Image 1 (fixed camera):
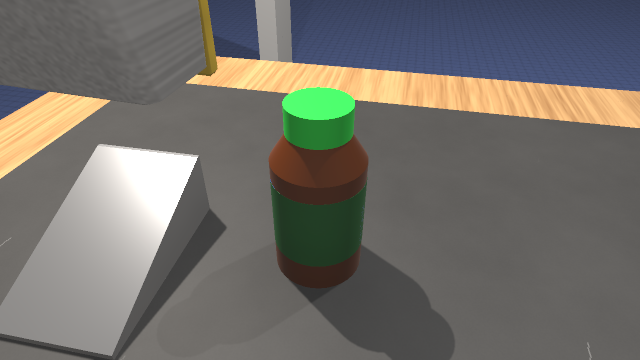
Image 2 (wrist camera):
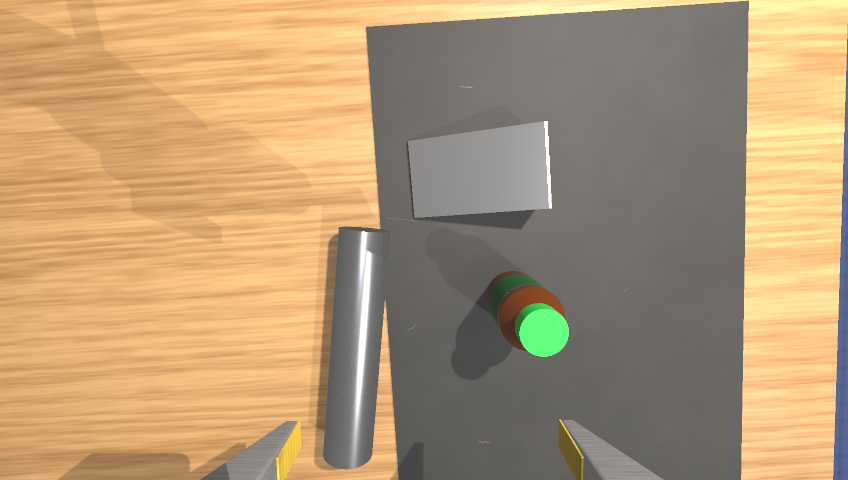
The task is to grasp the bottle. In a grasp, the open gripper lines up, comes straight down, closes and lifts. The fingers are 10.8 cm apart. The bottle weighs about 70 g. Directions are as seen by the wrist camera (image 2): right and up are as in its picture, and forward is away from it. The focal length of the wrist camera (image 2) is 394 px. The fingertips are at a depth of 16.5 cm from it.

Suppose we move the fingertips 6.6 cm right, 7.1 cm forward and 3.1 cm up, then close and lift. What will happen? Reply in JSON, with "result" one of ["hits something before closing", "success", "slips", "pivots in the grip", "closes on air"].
{"result": "success"}

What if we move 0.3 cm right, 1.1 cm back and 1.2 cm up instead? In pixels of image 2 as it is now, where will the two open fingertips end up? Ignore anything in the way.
(299, 417) and (575, 416)

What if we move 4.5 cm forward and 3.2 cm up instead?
(327, 332) and (529, 331)

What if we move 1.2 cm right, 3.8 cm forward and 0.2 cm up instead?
(346, 393) and (555, 392)

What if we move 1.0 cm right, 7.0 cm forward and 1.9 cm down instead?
(354, 407) and (535, 406)

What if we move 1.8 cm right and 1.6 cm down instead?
(344, 471) and (601, 470)

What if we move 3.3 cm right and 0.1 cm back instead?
(379, 435) and (639, 434)
